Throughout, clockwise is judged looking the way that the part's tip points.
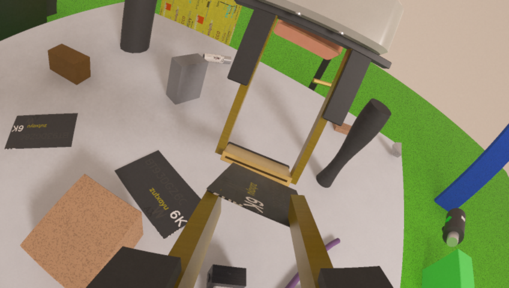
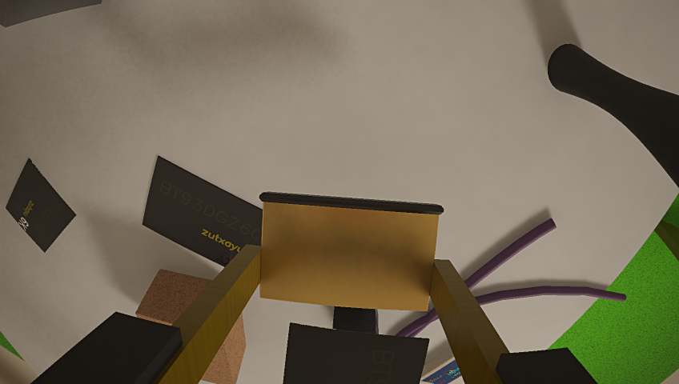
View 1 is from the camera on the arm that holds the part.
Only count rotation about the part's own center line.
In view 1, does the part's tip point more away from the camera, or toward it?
Away
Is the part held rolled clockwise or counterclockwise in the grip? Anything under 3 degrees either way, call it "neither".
Clockwise
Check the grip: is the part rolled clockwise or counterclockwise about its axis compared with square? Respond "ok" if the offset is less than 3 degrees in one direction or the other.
Clockwise
